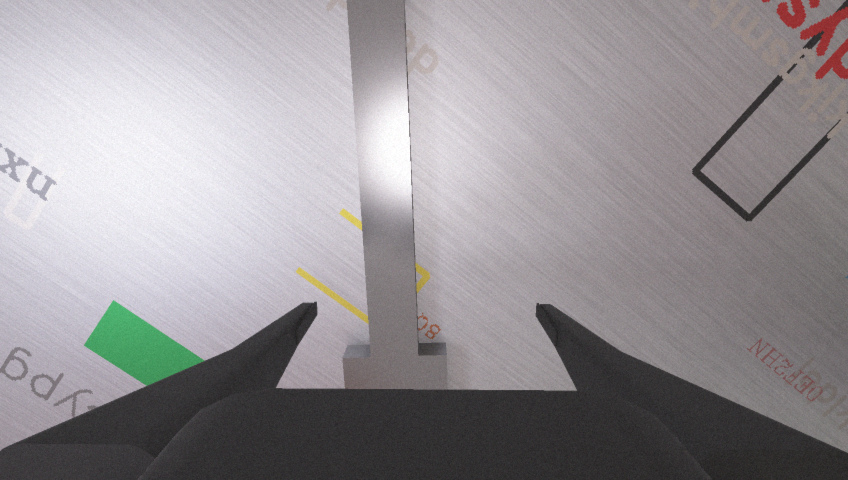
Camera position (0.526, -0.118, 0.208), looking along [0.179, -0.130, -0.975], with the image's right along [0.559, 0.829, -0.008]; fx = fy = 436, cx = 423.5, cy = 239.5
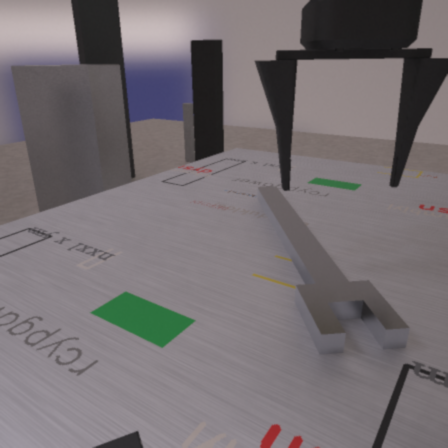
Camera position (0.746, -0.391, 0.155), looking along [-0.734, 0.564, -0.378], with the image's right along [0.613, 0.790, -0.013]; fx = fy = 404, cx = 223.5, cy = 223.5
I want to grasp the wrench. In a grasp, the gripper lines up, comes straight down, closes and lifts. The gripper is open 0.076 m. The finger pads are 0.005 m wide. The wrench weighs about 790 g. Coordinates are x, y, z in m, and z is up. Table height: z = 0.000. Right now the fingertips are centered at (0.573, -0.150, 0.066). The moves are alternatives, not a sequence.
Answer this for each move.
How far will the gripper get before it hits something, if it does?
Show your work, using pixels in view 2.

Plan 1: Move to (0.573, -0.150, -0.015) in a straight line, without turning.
Path of the gripper's tip: (340, 188) to (330, 284)
Height above the table: 0.066 m to -0.015 m
After 0.066 m, a finger hits the table at (380, 267).
Answer: About 0.066 m

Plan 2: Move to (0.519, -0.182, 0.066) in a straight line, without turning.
Path of the gripper's tip: (340, 188) to (258, 180)
Height above the table: 0.066 m to 0.066 m
Nothing is in the way.
Answer: All the way

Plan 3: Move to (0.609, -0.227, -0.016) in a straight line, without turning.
Path of the gripper's tip: (340, 188) to (298, 346)
Height above the table: 0.066 m to -0.016 m
After 0.076 m, a finger hits the wrench at (371, 284).
Answer: About 0.076 m
